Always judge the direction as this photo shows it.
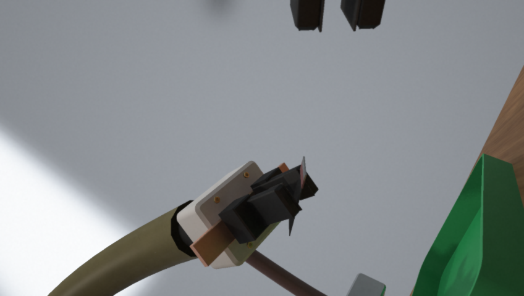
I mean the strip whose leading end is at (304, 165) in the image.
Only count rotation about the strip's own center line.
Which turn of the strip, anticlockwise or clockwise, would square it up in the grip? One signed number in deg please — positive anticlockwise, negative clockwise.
-33
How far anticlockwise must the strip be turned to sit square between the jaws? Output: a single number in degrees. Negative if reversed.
-33
